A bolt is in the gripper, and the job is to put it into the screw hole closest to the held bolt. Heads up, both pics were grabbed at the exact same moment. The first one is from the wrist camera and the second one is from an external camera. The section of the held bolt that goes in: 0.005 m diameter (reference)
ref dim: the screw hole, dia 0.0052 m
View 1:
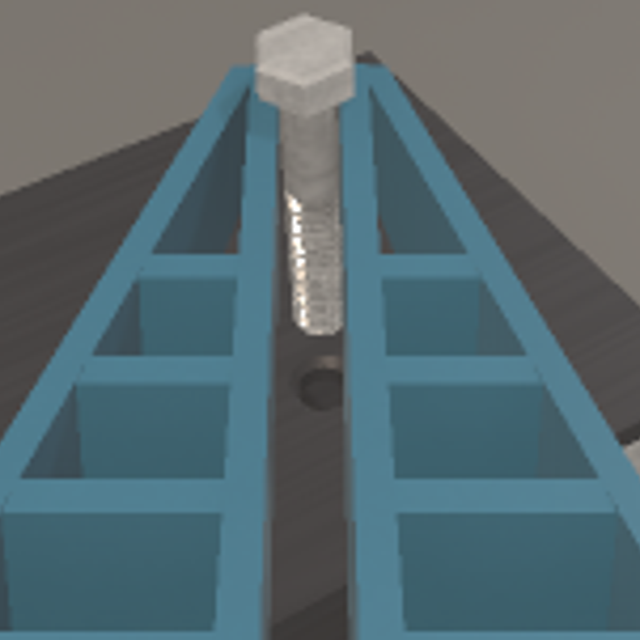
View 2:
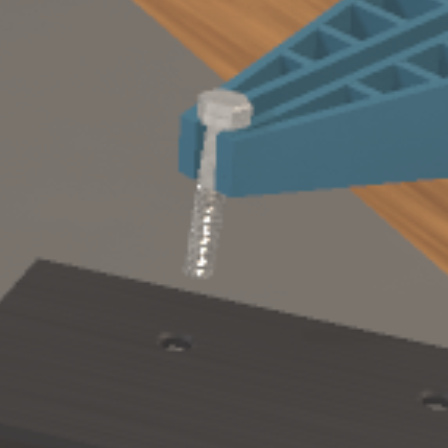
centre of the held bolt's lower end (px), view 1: (321, 315)
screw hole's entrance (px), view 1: (324, 383)
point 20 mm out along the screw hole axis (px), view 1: (320, 217)
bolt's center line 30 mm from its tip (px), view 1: (304, 50)
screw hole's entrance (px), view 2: (175, 340)
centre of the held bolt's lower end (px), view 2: (198, 272)
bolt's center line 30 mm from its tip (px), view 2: (225, 101)
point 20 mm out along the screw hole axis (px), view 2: (187, 230)
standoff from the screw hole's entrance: 11.8 mm
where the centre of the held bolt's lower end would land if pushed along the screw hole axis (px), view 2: (191, 336)
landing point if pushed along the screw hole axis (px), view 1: (324, 411)
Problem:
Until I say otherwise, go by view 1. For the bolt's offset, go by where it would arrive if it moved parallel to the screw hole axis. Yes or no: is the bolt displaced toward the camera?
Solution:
Yes
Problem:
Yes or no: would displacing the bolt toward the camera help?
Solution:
No
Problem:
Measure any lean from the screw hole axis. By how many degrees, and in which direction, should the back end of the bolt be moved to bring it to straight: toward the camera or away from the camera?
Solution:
3°, away from the camera
